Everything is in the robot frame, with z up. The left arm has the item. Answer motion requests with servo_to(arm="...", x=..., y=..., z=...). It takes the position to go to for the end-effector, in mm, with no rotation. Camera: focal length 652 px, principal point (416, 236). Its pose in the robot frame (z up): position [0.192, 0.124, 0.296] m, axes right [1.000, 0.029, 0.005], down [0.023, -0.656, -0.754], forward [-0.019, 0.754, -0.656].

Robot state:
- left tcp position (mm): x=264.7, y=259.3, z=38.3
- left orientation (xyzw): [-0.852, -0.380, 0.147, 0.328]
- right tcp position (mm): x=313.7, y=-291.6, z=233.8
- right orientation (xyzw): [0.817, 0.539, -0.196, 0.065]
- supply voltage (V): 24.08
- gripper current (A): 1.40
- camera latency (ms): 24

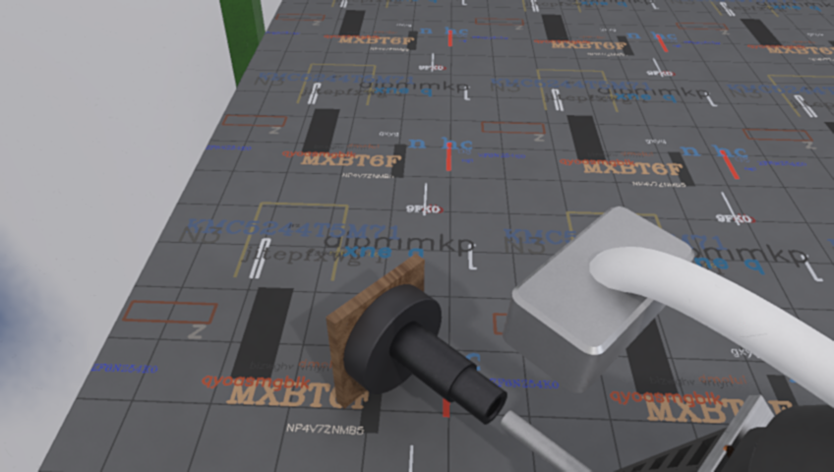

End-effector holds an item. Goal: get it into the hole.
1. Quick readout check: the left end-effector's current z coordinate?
38.3
